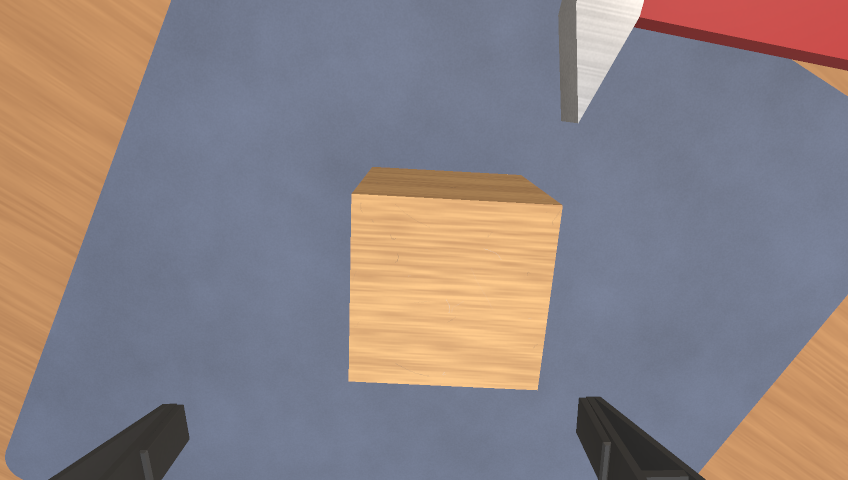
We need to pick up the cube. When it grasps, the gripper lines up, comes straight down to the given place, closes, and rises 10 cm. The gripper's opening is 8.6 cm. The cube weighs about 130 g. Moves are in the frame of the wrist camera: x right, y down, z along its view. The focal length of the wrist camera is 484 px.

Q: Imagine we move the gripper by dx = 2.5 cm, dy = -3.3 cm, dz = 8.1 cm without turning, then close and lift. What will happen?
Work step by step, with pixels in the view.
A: Open fingertips: (353, 258) and (574, 254)
Their height above the table: 1.4 cm
Way in: clear.
The fingers overlap it by 4.5 cm from their tips.
Width at the pads: 5.9 cm
Once gripped, the pads press on it head-on.
Weight: about 130 g
Center of mass: (445, 265), 0.2 cm horizontally from the middle of where it's gripped
The pads can hold that.
Answer: It's held firmly, and lifts cleanly.

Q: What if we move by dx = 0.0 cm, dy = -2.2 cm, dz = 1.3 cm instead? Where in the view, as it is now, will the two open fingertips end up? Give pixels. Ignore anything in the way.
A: (214, 312) and (560, 306)
